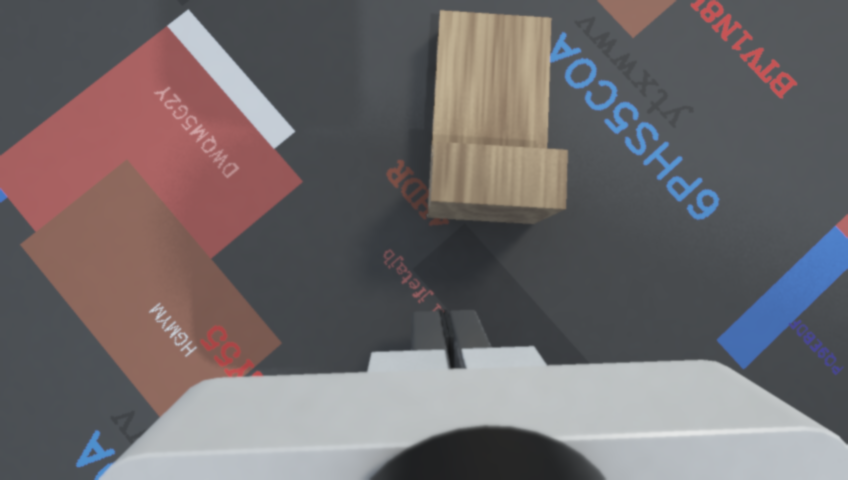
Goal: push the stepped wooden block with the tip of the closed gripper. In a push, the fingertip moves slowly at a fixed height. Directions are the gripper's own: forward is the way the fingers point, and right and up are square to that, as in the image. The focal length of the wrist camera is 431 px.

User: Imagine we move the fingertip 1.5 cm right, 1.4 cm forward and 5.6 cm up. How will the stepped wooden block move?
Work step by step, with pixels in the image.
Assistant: The push goes from (444, 339) to (477, 187).
In the image, it goes mostly up.
The center of mass is at (489, 135).
The push's line passes through the center of mass.
Pushing up, through the center of mass, slides it with almost no turn.
Answer: It slides along with almost no turn.
